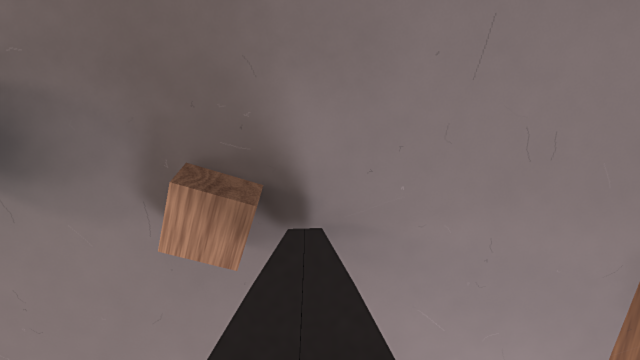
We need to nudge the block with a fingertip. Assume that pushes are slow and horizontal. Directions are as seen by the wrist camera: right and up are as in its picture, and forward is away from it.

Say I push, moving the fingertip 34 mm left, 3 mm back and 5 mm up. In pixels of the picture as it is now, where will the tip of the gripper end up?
(226, 230)

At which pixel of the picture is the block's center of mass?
(211, 217)

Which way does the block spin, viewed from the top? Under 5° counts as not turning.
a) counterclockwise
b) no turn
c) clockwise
c

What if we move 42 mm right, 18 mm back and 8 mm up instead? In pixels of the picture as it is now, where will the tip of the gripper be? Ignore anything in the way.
(412, 228)
